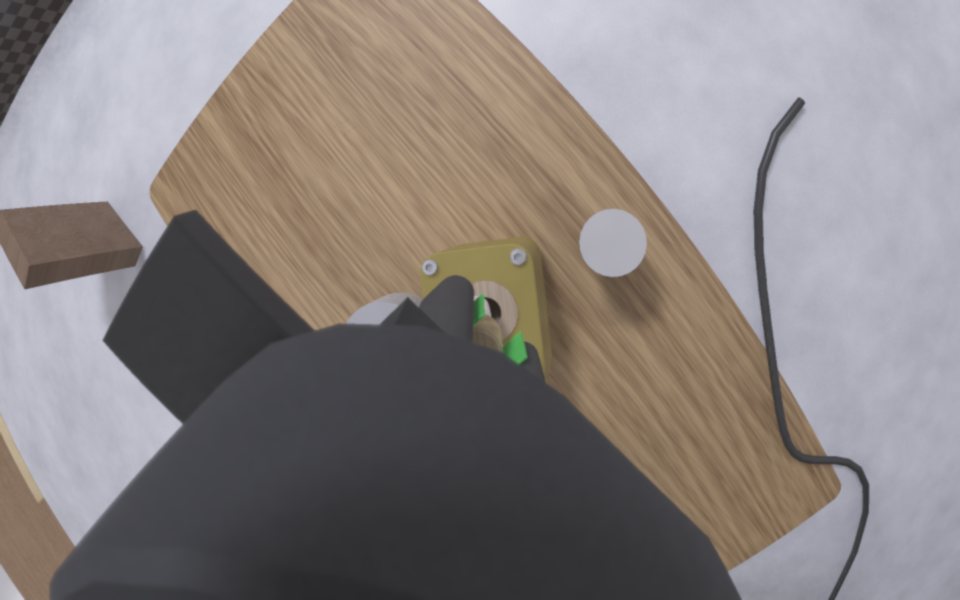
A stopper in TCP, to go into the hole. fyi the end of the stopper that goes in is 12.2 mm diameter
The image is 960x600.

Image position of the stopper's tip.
(476, 308)

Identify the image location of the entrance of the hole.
(485, 312)

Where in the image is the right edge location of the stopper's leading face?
(489, 307)

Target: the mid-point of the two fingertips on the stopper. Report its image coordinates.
(479, 333)

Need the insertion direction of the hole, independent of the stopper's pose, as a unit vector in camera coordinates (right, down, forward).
[0.19, -0.19, 0.96]

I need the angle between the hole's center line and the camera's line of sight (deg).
16.1

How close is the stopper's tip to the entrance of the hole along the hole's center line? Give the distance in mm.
10 mm

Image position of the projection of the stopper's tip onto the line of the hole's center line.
(481, 318)

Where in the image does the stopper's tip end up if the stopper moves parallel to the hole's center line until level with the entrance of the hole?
(480, 303)

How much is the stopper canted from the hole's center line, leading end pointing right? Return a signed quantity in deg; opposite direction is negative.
-10.8

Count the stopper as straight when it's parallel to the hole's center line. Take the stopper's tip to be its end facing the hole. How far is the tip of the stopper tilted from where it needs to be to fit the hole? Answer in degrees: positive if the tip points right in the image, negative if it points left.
-10.8°

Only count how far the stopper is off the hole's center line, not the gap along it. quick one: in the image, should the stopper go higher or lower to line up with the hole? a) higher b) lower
b

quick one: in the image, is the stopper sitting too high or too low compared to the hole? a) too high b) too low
a

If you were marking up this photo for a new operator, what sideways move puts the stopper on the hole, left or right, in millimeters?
Right, 2 mm

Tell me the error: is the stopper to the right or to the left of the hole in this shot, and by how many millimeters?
To the left, 2 millimeters

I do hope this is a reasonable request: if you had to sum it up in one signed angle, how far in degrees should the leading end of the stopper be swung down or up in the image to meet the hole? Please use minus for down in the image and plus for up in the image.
-6.8°

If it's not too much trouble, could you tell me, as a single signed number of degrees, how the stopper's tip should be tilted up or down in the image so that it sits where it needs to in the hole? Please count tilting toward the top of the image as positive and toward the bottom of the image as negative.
-6.8°
